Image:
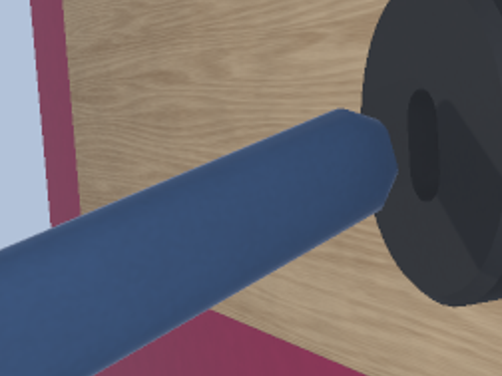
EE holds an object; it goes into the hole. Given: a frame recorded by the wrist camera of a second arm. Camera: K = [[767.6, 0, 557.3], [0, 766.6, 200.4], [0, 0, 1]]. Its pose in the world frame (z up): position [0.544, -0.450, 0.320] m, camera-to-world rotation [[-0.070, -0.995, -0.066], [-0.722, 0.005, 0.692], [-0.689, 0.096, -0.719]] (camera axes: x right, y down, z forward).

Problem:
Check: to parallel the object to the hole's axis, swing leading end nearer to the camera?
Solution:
Yes

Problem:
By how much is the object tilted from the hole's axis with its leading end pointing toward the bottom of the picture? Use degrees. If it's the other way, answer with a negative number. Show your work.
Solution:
Leading end at (381, 149)
30 mm back along its center line: (142, 267)
If it were straight, that would be at (87, 162)
The difference has a component of 103.7 px toward the bottom of the picture
At about 10.69 px/mm, that's 103.7 / 10.69 = 9.7 mm
Its back end leans asin(9.7 / 30) = 19° that way, so its leading end points toward the top of the picture
Answer: -19

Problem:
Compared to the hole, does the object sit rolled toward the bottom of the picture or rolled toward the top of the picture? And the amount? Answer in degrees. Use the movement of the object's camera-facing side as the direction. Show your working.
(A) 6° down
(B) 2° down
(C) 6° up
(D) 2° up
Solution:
Across its leading end, its midline runs from (372, 118) to (389, 179)
Matched to the hole, that would run from (370, 118) to (392, 179)
So it's rolled about 6° toward the bottom of the picture
Answer: A

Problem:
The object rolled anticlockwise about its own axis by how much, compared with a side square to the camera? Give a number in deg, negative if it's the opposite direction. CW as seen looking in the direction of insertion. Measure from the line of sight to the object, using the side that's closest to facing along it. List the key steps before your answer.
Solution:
Across its leading end, its midline runs from (372, 118) to (389, 179)
Square to the camera, that would run from (365, 120) to (396, 177)
So it's rolled about 19° clockwise
Answer: -19

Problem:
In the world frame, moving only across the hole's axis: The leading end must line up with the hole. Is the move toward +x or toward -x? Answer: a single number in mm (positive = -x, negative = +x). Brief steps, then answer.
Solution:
Move toward the bottom of the picture ≈ -0.2 mm, along [-1.00, 0.03, 0.01]
Move further from the camera ≈ 4.2 mm, along [0.03, 0.98, -0.18]
x: -0.2 × -1.0 + 4.2 × 0.03 = 0.3 mm
Answer: -0.3

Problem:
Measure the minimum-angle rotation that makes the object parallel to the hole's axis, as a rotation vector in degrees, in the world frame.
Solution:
[-16, 19, -3]

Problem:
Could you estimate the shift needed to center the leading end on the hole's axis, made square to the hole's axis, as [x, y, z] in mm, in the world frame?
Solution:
[0.3, 4.1, -0.7]

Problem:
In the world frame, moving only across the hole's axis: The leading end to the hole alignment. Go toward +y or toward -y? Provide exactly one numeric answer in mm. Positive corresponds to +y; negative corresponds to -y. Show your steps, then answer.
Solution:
Move toward the bottom of the picture ≈ -0.2 mm, along [-1.00, 0.03, 0.01]
Move further from the camera ≈ 4.2 mm, along [0.03, 0.98, -0.18]
y: -0.2 × 0.03 + 4.2 × 0.98 = 4.1 mm
Answer: 4.1

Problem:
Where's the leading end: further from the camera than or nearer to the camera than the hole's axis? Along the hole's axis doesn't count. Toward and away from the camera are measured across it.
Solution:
Nearer

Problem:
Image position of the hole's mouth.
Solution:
(423, 145)

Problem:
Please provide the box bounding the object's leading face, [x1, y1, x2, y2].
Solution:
[365, 118, 397, 179]

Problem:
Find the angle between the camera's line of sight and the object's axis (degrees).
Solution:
52°

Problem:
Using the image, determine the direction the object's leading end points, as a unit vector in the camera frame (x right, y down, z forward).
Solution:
[0.55, -0.41, 0.73]

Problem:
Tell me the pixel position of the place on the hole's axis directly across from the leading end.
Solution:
(367, 148)

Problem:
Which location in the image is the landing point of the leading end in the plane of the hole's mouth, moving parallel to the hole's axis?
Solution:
(438, 146)

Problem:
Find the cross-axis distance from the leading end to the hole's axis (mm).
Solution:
4.2 mm
